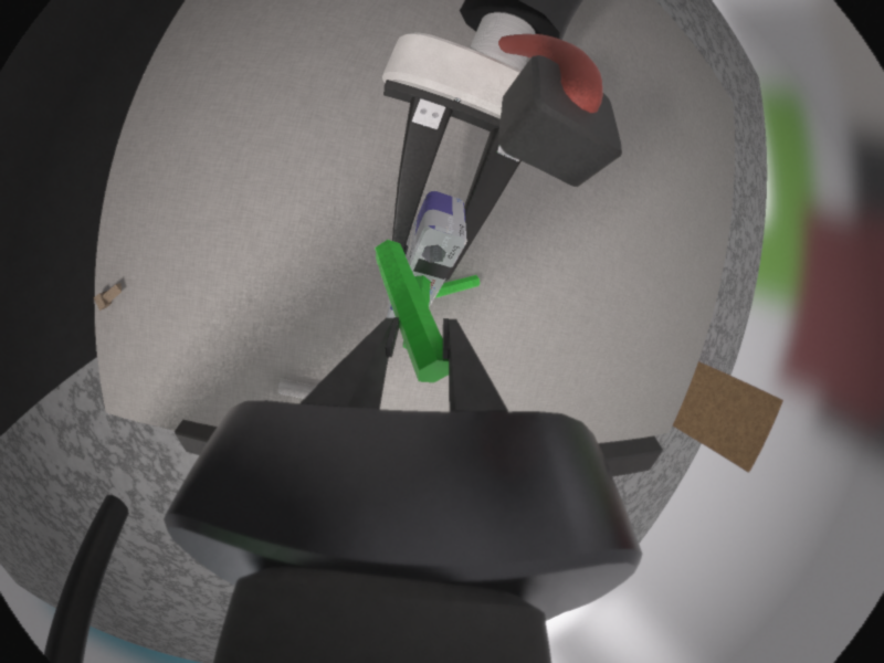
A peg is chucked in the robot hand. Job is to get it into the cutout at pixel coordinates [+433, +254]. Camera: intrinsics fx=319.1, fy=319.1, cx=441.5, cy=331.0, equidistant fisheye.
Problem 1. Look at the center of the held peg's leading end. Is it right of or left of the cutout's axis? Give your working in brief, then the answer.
Leading end at (387, 251), cutout at (433, 254)
Gap along the axis ≈ 22.9 mm
Pushed straight in, it lands at (393, 225)
Its miss has a component of 44.0 px left
Scale that way ≈ 1.71 px/mm
Offset = 44.0 / 1.71 = 25.7 mm
=> Left
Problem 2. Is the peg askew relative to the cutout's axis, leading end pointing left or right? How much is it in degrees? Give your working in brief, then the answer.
Leading end at (387, 251)
50 mm back along its center line: (414, 320)
If it were straight, that would be at (373, 331)
The difference has a component of 40.6 px right
At about 2.43 px/mm, that's 40.6 / 2.43 = 16.7 mm
Its rear end leans asin(16.7 / 50) = 20° that way, so its leading end points left
=> 20 degrees left
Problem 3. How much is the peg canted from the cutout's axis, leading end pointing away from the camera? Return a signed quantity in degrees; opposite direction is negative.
7
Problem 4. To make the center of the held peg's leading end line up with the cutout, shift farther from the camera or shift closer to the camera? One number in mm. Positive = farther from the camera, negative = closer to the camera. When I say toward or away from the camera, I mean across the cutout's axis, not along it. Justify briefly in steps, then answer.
Leading end at (387, 251), cutout at (433, 254)
Gap along the axis ≈ 22.9 mm
Pushed straight in, it lands at (393, 225)
Its miss has a component of 24.5 px closer to the camera
Scale that way ≈ 1.31 px/mm
Offset = 24.5 / 1.31 = 18.7 mm
=> 18.7
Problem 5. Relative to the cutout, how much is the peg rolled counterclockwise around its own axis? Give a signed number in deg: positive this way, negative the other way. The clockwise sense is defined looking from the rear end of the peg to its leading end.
15
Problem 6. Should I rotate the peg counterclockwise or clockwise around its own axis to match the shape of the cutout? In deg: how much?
15 degrees clockwise
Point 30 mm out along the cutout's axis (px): (432, 290)
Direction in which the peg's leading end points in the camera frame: [-0.34, -0.73, 0.59]
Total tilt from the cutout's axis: 21 degrees
